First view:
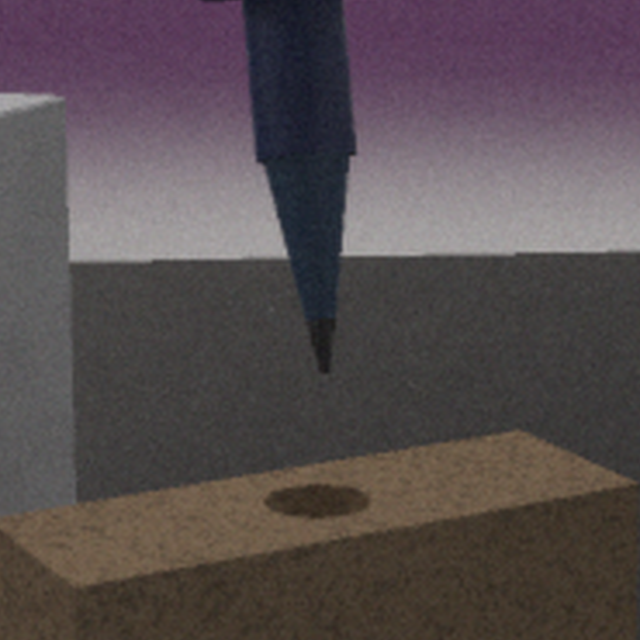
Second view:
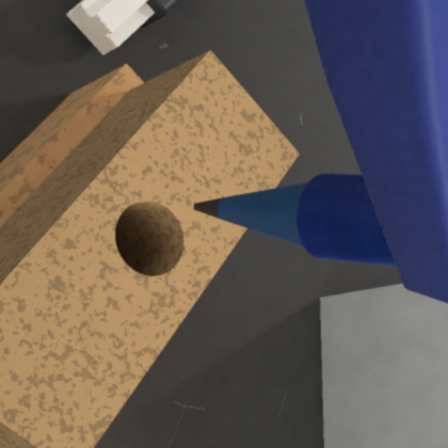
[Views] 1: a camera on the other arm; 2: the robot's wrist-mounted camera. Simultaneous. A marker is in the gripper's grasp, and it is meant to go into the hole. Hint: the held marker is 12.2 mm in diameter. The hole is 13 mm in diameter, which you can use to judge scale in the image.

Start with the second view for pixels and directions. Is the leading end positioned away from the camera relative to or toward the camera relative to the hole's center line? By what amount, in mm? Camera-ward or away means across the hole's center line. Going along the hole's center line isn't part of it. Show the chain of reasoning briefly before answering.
The second view: leading end at (196, 206), hole at (150, 238)
The first view: leading end at (325, 373), hole at (317, 501)
Let g be the gap along the axis, d the offset away from the second view's camera, and s the offset downward in the second view
s ≈ -2.8 mm
In the second view it looks 7.9 mm out along the axis: 0.54 g + 0.84 d + 0.01 s = 7.9
In the first view it looks 14.9 mm out along the axis: 0.95 g + 0.02 d + 0.31 s = 14.9
Solving: g = 16.6 mm, d = -1.2 mm
Final answer: 1.2 mm toward
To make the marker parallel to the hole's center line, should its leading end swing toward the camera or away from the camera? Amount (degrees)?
5° away
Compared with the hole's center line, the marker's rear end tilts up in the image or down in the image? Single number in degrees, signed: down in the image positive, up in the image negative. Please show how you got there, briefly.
Leading end at (196, 206)
30 mm back along its center line: (349, 217)
If it were straight, that would be at (324, 166)
The difference has a component of 56.4 px down in the image
At about 7.29 px/mm, that's 56.4 / 7.29 = 7.7 mm
Its rear end leans asin(7.7 / 30) = 15° that way, so its leading end points up in the image
Final answer: 15
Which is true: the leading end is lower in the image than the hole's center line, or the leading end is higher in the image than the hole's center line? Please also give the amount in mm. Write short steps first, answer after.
Leading end at (196, 206), hole at (150, 238)
Gap along the axis ≈ 16.6 mm
Pushed straight in, it lands at (139, 224)
Its miss has a component of 16.8 px up in the image
Scale that way ≈ 5.92 px/mm
Offset = 16.8 / 5.92 = 2.8 mm
Final answer: 2.8 mm higher
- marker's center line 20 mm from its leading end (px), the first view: (310, 205)
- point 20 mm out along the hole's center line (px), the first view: (316, 339)
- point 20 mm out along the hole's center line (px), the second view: (220, 218)
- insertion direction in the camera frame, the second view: [-0.77, 0.15, 0.63]
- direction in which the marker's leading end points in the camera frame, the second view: [-0.86, -0.07, 0.50]
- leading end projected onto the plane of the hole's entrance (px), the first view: (326, 508)
